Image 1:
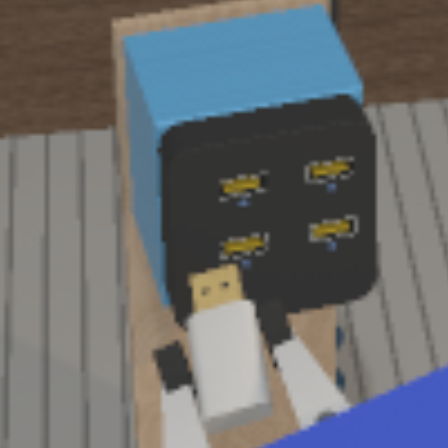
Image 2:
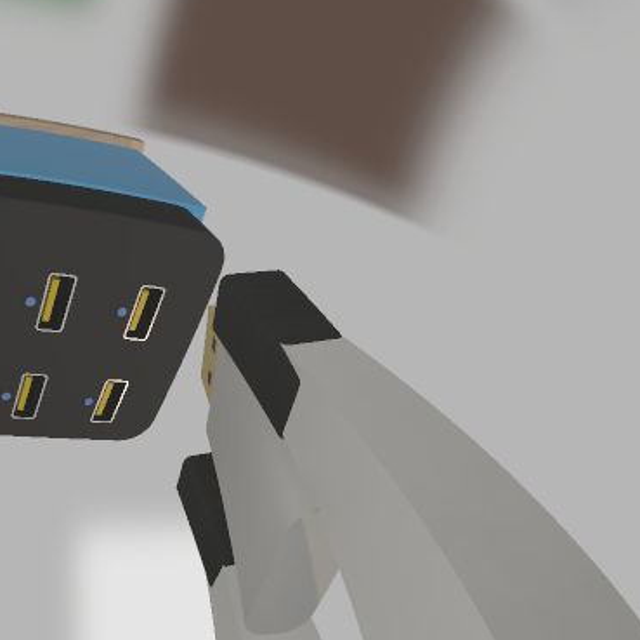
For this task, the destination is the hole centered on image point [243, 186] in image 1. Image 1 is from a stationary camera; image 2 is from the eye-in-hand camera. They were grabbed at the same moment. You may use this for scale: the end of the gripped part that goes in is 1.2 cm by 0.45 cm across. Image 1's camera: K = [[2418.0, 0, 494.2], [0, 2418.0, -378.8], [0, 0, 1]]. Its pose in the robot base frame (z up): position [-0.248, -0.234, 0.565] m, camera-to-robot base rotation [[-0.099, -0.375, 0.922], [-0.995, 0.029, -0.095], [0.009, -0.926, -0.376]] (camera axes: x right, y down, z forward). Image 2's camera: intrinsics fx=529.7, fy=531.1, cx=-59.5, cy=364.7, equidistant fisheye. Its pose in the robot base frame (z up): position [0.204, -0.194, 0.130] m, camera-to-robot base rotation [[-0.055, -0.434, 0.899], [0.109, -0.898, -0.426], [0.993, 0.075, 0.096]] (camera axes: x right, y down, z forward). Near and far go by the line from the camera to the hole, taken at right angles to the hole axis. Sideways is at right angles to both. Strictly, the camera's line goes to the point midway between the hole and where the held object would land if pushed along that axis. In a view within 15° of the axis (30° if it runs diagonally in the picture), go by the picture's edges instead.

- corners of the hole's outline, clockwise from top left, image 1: [219, 182], [265, 174], [265, 189], [220, 198]
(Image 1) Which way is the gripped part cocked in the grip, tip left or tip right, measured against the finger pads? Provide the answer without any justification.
right
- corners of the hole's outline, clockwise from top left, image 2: [143, 286], [164, 289], [144, 339], [124, 337]
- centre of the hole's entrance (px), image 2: [144, 313]
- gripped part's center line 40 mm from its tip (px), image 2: [294, 557]
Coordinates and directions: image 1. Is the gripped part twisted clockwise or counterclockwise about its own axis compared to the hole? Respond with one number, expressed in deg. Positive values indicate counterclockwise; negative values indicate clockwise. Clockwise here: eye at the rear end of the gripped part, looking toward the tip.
+15
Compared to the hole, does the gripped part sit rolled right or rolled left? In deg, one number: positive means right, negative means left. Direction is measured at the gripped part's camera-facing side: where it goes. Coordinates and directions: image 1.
-15
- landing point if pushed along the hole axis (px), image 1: [190, 207]
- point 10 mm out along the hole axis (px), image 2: [160, 342]
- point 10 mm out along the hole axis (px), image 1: [251, 207]
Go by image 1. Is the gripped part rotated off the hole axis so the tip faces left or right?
right
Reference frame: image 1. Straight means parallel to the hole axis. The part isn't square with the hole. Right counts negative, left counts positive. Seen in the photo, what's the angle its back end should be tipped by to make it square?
-9°
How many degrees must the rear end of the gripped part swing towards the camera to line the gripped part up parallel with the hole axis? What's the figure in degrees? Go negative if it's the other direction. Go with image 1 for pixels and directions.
+15
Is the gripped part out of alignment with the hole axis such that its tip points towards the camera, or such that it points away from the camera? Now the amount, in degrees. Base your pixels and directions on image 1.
towards, 15°
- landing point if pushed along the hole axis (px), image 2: [150, 249]
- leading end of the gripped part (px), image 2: [218, 342]
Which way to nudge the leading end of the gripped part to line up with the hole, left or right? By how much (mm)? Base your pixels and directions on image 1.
right, 14.8 mm
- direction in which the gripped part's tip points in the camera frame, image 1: [-0.22, -0.62, 0.76]
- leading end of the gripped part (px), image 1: [214, 274]
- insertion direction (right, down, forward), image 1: [-0.32, -0.36, 0.88]
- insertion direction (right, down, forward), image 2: [-0.03, -0.62, 0.78]
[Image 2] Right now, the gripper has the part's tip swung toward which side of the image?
Right
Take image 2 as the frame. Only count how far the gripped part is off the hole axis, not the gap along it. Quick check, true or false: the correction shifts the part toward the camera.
False
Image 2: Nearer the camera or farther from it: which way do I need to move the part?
Farther from it.
